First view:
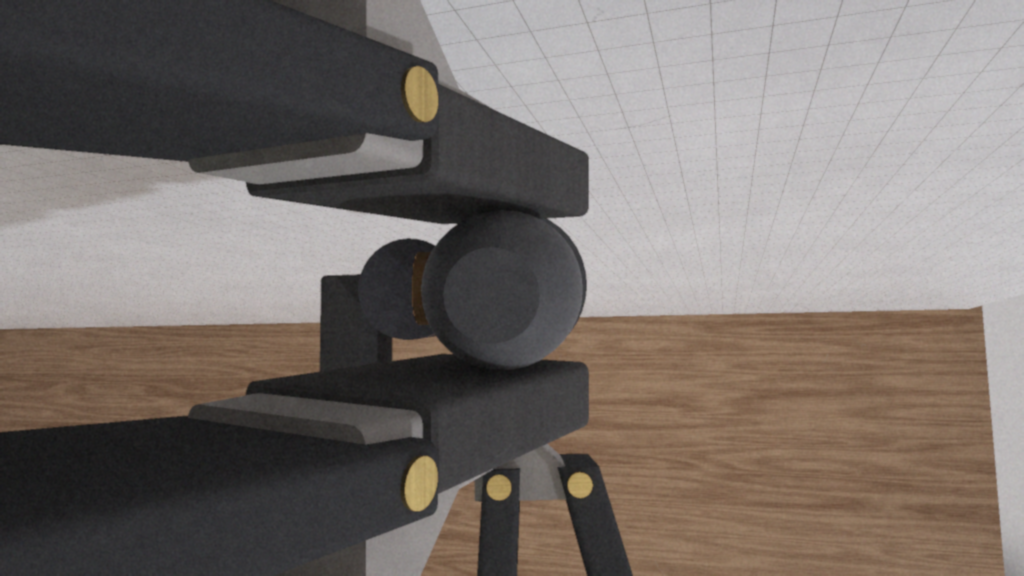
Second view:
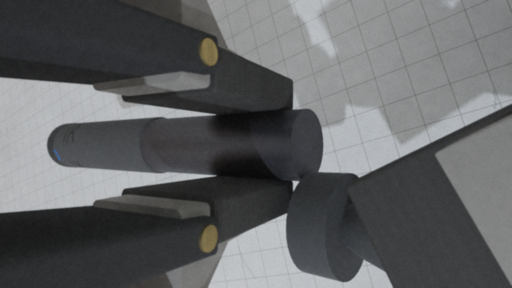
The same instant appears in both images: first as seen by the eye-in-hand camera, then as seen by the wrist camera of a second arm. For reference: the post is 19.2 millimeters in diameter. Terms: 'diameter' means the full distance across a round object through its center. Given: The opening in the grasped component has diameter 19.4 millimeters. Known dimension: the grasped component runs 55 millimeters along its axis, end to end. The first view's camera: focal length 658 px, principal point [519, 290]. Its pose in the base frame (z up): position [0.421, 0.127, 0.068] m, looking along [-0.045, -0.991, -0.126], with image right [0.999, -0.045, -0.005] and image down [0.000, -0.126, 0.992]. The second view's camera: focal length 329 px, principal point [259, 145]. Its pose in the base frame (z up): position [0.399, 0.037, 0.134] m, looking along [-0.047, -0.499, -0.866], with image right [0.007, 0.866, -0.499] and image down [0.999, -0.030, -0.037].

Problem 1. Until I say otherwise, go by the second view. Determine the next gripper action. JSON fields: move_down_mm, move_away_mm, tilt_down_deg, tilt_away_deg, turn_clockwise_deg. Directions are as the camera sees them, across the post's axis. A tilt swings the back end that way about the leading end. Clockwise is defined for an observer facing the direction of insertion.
{"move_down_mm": -19.6, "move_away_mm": -2.7, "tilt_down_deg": 1, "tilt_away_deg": 5, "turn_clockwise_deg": 0}

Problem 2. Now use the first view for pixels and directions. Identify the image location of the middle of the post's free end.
[408, 288]

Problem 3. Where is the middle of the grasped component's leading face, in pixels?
[514, 283]

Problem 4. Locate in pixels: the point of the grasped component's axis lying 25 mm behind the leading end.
[506, 287]

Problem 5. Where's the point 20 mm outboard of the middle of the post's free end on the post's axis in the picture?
[386, 282]

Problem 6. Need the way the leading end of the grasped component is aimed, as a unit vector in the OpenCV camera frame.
[0.03, -0.03, 1.00]

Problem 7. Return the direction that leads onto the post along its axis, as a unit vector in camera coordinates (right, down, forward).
[0.01, 0.05, 1.00]

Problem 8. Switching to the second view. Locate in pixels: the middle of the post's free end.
[308, 145]

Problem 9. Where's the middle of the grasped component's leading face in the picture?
[312, 221]

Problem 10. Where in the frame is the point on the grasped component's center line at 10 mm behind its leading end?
[349, 226]

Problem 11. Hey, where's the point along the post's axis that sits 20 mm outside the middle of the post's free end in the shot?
[388, 145]

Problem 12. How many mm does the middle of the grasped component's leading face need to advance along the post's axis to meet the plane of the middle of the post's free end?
1.1 mm

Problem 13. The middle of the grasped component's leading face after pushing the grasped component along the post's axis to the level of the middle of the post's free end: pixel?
[309, 220]

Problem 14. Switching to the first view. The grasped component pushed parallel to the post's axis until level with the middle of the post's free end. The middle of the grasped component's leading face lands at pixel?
[514, 284]
